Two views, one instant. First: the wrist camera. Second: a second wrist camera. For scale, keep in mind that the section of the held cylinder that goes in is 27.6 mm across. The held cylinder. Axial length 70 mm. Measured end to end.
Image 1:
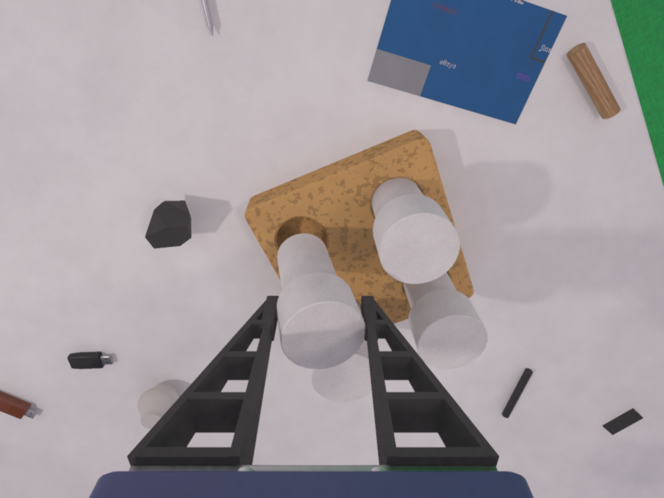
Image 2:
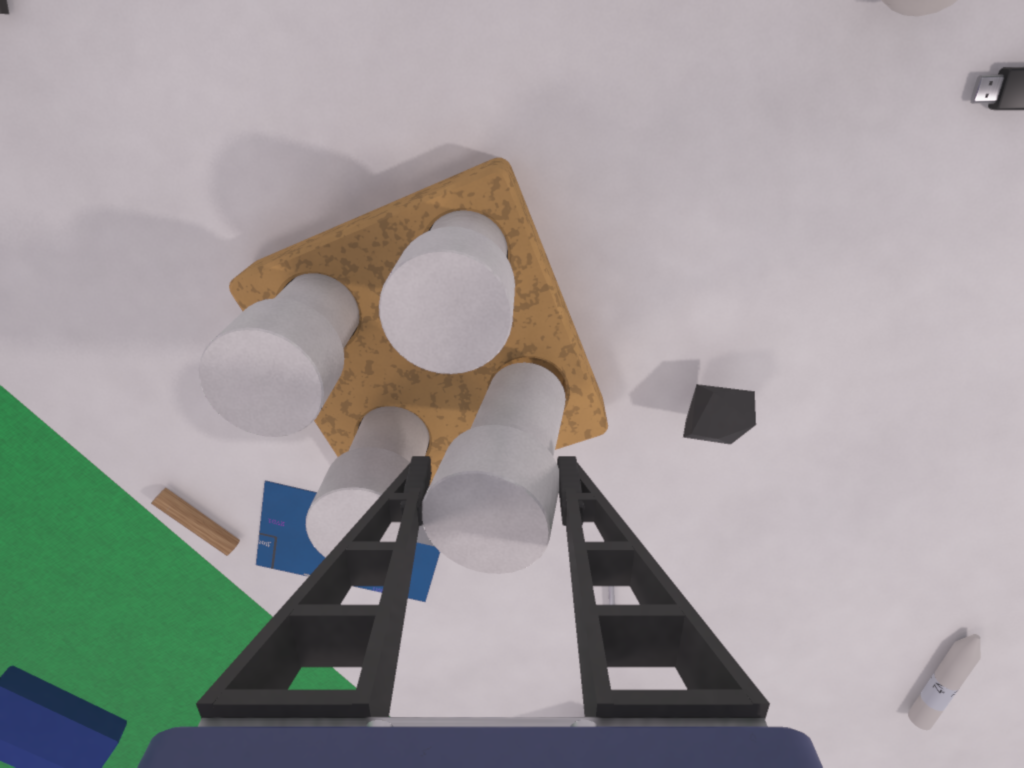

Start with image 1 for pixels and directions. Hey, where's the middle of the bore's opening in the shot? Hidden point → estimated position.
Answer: (301, 240)
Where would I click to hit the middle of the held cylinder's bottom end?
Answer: (302, 254)
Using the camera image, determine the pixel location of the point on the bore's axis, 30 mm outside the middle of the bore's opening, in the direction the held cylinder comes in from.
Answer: (300, 268)
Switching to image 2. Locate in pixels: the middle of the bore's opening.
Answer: (528, 392)
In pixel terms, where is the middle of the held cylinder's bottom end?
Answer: (527, 394)
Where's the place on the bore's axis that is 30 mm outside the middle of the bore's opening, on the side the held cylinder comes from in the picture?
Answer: (527, 437)
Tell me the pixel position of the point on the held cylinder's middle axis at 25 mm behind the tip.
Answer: (515, 432)
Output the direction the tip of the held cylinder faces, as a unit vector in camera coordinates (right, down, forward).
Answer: [0.19, -0.47, 0.86]
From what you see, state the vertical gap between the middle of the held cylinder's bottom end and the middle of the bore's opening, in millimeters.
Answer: 8.2
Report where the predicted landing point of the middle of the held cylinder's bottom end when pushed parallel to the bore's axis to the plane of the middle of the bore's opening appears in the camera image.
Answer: (527, 383)
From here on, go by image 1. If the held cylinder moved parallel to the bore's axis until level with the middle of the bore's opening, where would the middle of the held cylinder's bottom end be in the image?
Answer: (302, 247)
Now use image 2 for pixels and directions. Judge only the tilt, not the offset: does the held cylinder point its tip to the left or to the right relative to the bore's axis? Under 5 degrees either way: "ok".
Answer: Right
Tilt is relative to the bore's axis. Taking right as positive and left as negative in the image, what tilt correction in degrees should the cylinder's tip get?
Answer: -8.8°
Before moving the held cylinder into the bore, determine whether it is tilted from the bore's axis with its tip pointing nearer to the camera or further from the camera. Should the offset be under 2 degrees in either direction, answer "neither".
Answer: neither
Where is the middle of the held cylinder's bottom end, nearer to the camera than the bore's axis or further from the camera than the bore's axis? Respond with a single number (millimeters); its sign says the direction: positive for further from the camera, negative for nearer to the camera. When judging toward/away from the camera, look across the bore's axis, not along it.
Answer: -4.1
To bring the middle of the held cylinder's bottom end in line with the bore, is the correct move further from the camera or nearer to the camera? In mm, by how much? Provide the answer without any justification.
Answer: 4.1 mm further
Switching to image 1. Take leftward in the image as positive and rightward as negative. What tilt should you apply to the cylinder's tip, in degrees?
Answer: -8.8°
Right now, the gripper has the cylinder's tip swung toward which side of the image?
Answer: Left
